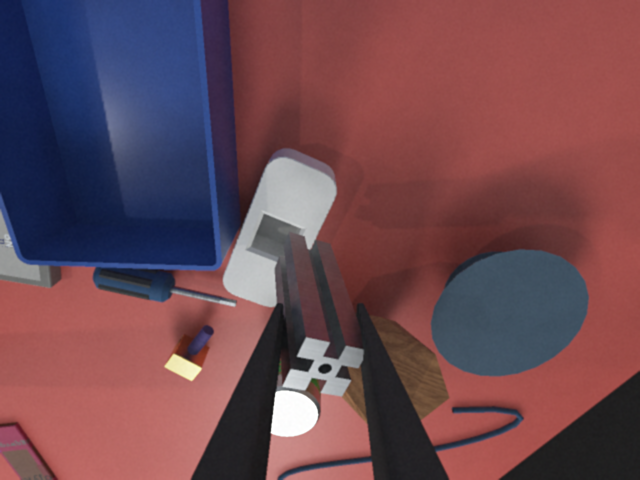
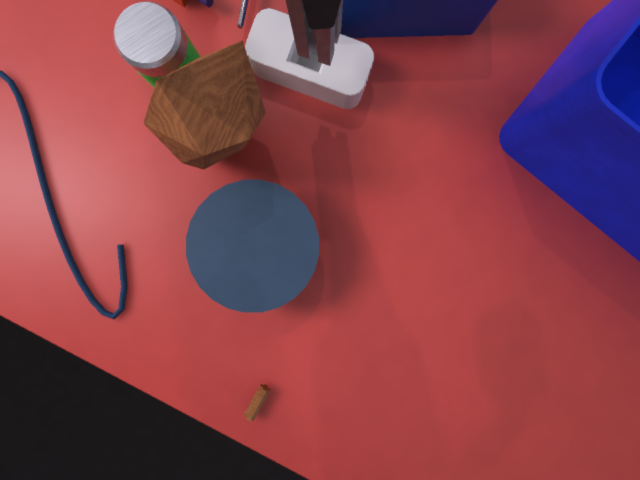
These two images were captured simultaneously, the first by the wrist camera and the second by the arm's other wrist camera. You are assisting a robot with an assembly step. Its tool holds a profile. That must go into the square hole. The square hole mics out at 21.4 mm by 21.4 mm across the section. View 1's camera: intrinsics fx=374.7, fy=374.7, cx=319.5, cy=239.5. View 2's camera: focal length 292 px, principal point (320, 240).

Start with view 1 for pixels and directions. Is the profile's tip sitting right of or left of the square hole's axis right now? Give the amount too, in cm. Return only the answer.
Right, 1.5 cm
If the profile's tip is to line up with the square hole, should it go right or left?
Left
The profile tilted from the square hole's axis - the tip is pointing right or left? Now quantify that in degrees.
Left, 8.7°
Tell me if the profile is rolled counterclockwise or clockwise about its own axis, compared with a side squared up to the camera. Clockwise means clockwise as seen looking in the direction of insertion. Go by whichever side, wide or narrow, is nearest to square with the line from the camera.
Clockwise
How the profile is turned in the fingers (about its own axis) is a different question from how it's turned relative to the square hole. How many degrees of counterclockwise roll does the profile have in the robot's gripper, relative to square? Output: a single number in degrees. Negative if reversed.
-22.1
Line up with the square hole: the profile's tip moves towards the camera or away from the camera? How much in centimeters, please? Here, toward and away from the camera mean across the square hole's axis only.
Away, 0.8 cm
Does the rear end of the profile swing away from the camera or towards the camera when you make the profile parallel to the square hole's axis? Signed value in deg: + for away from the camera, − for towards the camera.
-1.3
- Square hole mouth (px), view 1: (275, 239)
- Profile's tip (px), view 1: (302, 256)
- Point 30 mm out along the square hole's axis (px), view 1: (268, 266)
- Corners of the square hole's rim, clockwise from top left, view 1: (263, 214), (301, 229), (286, 262), (249, 248)
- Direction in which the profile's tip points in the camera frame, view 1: [-0.14, -0.46, 0.87]
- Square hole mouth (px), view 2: (309, 50)
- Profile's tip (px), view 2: (319, 43)
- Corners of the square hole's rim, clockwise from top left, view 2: (300, 30), (329, 41), (318, 70), (289, 59)
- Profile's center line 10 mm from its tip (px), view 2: (318, 33)
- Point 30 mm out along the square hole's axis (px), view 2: (308, 17)
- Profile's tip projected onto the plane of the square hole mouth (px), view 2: (319, 73)
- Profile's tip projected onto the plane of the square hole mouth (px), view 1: (304, 229)
